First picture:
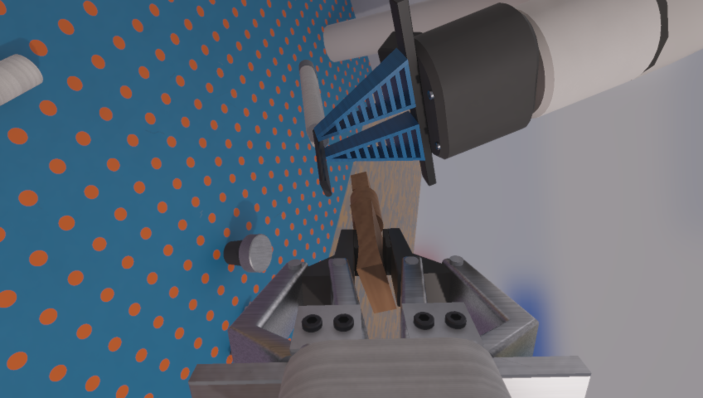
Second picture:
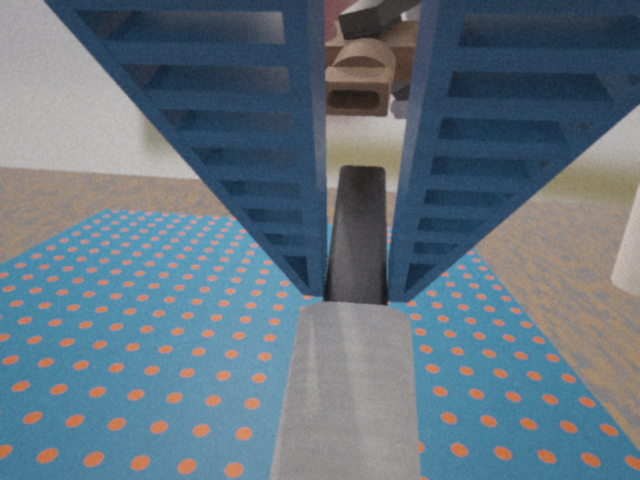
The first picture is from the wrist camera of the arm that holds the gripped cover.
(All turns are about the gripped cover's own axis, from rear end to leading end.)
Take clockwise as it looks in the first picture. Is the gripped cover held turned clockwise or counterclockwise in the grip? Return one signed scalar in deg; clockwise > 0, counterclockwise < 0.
-13
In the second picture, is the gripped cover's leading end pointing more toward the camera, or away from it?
Toward
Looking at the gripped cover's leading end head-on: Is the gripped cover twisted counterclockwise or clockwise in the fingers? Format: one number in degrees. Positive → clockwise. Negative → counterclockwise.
13
